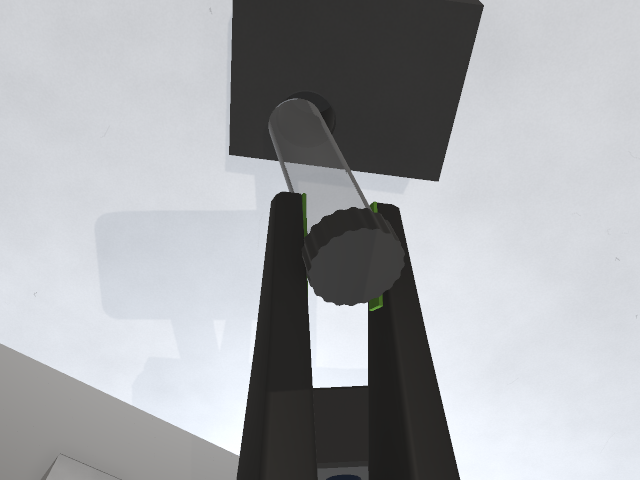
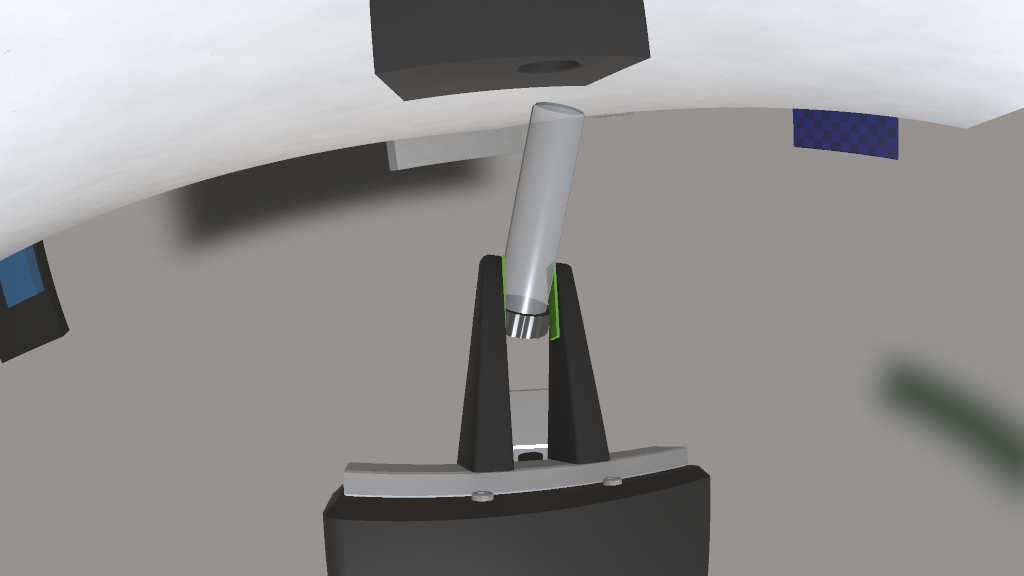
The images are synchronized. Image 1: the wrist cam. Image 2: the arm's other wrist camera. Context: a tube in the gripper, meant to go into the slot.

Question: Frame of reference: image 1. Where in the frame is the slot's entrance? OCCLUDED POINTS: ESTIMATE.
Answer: (306, 119)
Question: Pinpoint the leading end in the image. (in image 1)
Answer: (294, 122)
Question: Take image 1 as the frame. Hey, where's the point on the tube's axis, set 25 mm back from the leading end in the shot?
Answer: (313, 166)
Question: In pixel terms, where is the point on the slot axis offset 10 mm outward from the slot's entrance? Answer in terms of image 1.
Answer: (303, 132)
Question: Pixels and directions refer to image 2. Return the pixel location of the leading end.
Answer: (559, 108)
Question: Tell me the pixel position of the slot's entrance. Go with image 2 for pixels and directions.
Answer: (549, 67)
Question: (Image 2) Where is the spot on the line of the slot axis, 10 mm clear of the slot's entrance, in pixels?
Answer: (552, 102)
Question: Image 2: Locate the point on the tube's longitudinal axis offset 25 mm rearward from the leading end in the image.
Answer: (542, 195)
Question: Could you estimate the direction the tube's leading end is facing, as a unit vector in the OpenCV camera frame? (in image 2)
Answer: [0.18, -0.94, -0.27]
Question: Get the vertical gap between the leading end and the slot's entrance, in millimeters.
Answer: 11.4
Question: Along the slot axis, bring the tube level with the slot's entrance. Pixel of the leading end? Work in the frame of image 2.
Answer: (555, 69)
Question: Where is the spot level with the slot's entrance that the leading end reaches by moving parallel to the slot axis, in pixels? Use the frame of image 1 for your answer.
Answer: (298, 108)
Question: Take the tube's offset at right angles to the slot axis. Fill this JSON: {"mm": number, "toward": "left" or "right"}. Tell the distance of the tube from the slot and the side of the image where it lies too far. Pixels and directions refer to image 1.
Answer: {"mm": 3.0, "toward": "left"}
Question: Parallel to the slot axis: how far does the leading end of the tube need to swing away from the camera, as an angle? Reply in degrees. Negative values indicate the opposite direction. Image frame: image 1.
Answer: 0.0
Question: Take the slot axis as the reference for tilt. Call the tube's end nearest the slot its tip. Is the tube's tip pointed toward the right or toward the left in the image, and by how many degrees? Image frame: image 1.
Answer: Toward the left, 16.4°
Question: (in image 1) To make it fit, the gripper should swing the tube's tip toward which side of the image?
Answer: Right
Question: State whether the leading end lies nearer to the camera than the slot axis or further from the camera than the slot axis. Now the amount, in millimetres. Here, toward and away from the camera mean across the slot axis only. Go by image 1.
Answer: 2.8 mm nearer
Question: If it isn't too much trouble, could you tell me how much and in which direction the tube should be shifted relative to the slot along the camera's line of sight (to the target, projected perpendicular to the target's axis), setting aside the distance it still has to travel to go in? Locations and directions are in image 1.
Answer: 2.8 mm away from the camera
